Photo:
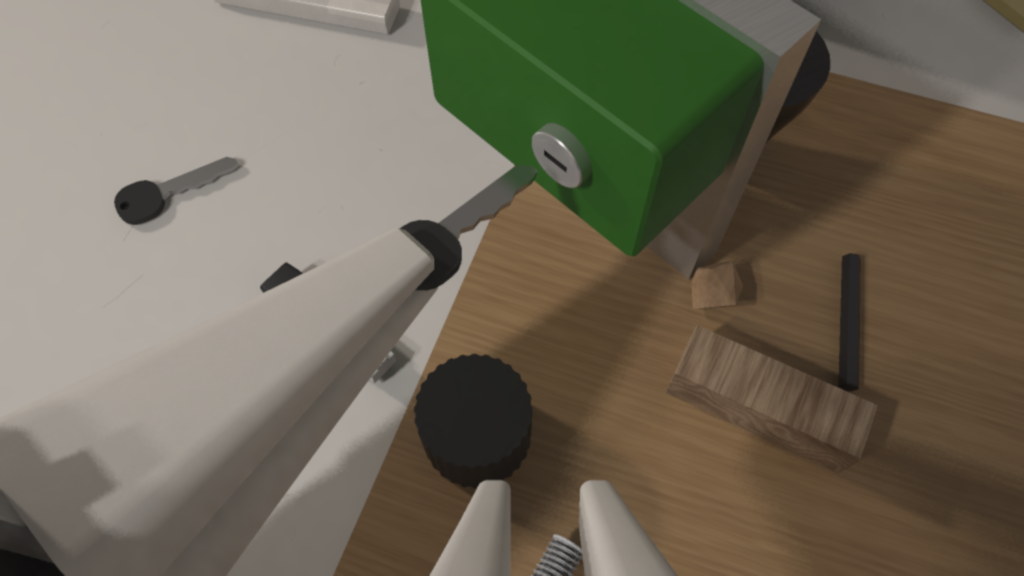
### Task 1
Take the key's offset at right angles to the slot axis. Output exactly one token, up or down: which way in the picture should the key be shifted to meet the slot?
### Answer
down
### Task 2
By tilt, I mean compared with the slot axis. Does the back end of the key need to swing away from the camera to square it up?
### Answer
Yes
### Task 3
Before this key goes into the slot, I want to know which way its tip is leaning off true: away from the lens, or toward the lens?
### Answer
Away from the lens
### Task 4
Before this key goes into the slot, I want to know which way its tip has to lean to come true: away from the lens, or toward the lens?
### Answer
Toward the lens
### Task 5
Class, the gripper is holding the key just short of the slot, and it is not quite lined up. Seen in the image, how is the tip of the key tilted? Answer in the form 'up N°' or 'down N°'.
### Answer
down 3°
